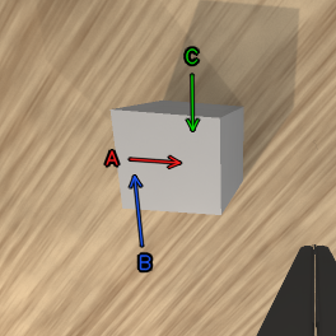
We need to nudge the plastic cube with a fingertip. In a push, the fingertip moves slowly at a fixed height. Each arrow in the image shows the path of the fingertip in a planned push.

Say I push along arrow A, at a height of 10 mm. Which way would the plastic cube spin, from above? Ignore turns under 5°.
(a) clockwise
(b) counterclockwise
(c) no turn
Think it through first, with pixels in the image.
The push goes from [130, 159] to [179, 162].
In the image, it goes mostly right.
The center of mass is at [189, 152]. Projected to the push's height, it's at [199, 145].
The push's line passes below the center of mass.
Pushing right, below the center of mass, turns it counterclockwise.
Answer: b
